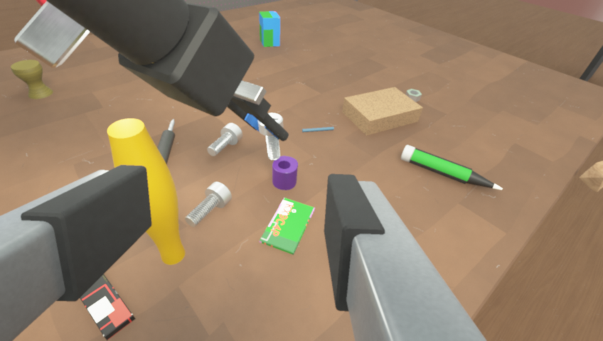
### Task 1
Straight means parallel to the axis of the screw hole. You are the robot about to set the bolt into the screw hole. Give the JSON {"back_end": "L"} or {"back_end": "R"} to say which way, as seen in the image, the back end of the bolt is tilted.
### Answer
{"back_end": "L"}
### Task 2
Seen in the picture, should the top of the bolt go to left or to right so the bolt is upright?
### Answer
right
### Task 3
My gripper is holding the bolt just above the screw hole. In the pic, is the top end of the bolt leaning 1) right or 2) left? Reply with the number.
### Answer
2
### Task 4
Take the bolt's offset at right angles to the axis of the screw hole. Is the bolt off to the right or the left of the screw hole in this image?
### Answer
The left
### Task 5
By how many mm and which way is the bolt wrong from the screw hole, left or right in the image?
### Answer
10.0 mm left
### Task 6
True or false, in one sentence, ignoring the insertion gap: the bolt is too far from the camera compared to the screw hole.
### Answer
True, it is too far from the camera.
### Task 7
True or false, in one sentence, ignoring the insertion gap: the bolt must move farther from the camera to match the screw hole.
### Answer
False, it must not move farther from the camera.
